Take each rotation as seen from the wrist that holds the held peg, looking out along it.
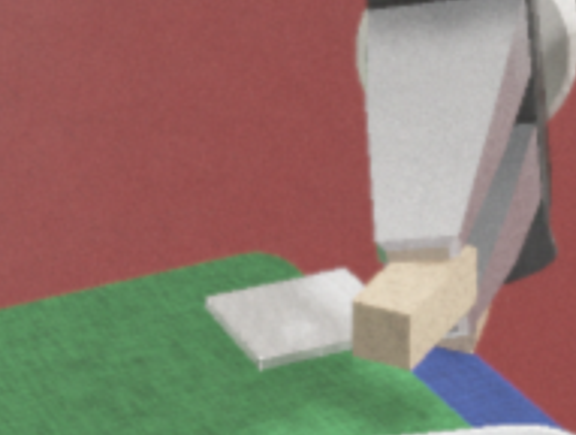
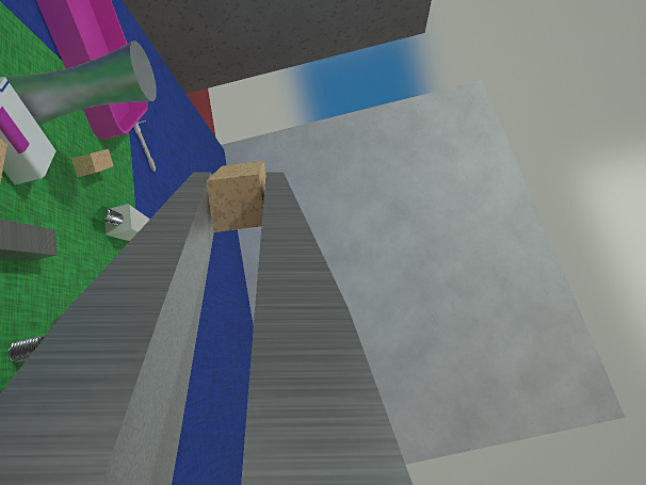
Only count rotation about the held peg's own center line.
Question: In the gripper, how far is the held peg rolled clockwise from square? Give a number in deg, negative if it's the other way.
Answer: -7
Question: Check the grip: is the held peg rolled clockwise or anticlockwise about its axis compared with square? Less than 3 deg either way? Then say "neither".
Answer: Anticlockwise
